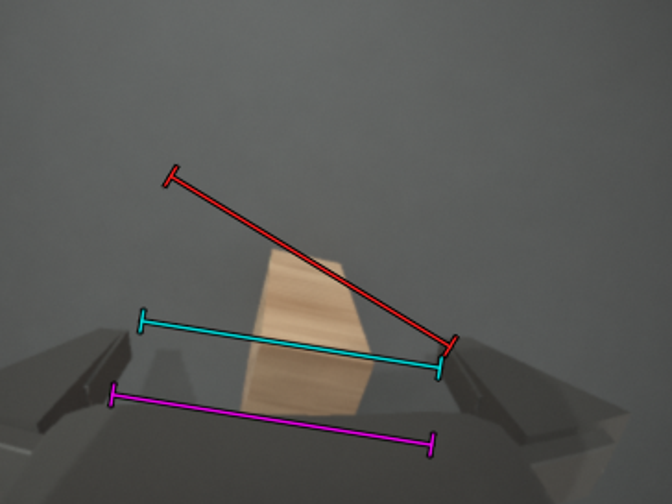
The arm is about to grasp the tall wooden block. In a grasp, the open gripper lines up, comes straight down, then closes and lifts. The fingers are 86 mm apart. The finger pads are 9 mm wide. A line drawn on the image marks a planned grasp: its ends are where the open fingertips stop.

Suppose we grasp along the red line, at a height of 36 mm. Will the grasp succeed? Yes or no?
No
